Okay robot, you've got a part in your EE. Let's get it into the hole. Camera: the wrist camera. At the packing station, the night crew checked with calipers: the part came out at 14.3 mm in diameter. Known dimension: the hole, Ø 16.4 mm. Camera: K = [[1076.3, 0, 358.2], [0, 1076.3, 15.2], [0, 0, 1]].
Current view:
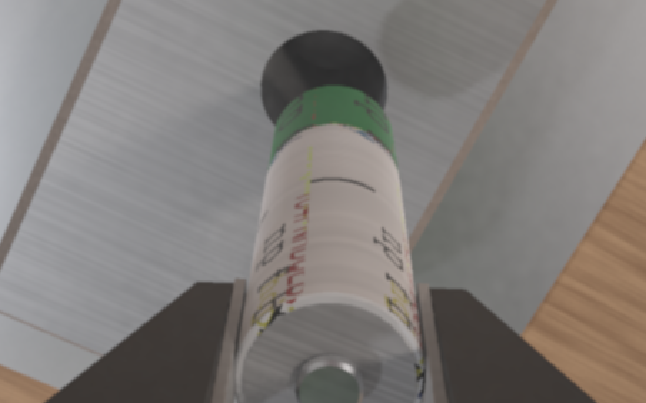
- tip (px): [333, 141]
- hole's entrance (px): [323, 90]
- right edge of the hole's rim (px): [387, 98]
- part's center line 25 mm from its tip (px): [332, 234]
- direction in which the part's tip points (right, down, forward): [-0.02, -0.24, 0.97]
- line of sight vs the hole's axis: 22°
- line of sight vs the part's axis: 21°
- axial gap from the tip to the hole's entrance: 11.6 mm
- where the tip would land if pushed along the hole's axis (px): [337, 104]
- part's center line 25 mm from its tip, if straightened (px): [321, 248]

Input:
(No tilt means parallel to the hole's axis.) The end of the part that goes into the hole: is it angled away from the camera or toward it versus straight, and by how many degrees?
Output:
Away from the camera, 4°

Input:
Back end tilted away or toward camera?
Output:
toward

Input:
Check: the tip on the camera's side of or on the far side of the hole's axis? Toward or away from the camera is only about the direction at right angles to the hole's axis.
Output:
far side

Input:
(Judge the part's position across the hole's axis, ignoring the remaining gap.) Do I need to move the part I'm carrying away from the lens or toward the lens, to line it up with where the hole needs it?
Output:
I need to move it toward the lens.

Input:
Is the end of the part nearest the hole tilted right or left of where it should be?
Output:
left
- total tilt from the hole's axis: 4°
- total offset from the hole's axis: 2.6 mm
